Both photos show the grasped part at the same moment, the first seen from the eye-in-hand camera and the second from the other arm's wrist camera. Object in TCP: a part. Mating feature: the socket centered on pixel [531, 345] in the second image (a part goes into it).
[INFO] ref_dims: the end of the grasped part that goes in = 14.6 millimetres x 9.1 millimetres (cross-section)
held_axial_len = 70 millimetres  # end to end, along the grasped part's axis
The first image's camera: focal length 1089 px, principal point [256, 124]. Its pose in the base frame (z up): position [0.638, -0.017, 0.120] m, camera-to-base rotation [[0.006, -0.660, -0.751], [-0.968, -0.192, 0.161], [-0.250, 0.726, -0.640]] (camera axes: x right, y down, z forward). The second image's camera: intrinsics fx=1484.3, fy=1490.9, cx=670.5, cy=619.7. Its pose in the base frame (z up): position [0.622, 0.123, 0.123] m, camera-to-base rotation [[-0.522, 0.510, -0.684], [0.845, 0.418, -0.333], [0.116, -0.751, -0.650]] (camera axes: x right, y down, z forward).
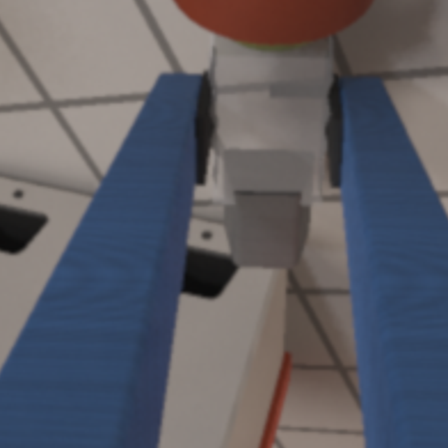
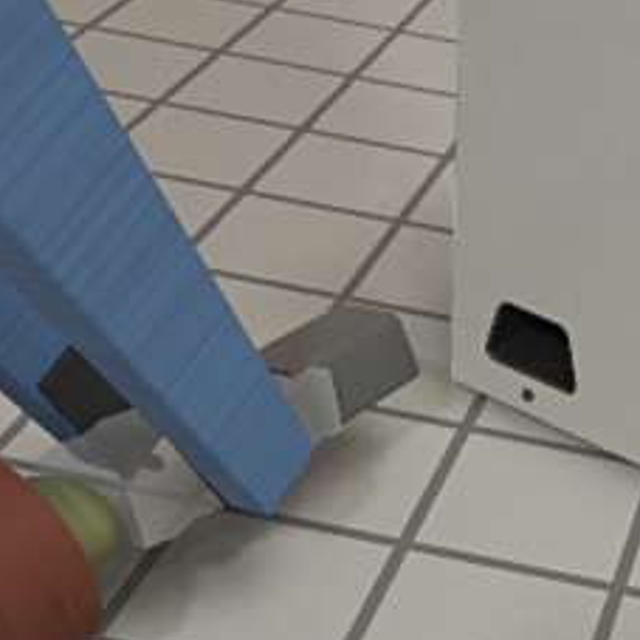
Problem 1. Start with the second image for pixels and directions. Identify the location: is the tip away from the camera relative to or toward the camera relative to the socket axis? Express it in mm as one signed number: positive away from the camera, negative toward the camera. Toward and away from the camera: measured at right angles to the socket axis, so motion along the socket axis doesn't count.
8

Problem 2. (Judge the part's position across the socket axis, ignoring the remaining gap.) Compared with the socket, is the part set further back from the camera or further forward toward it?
Further back

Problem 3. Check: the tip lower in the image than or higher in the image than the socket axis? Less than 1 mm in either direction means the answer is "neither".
higher

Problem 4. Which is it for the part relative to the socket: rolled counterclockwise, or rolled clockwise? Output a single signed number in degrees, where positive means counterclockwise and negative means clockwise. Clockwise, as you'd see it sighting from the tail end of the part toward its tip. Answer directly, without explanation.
13

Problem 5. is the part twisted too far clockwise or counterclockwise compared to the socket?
counterclockwise

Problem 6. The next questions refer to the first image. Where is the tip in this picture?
[266, 246]

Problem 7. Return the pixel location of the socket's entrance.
[194, 271]

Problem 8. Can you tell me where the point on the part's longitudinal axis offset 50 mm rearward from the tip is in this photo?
[271, 31]

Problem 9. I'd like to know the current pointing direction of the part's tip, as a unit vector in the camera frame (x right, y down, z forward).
[-0.01, 0.66, 0.75]

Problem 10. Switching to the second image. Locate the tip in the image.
[375, 338]

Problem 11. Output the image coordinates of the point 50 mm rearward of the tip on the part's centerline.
[81, 509]

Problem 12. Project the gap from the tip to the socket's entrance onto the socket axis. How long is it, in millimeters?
17 mm

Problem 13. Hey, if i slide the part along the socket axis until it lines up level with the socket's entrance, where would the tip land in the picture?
[452, 293]

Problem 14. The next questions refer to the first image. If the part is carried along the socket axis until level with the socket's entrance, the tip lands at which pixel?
[265, 299]

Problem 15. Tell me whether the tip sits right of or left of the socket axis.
right

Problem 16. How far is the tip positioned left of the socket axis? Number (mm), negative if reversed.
-13
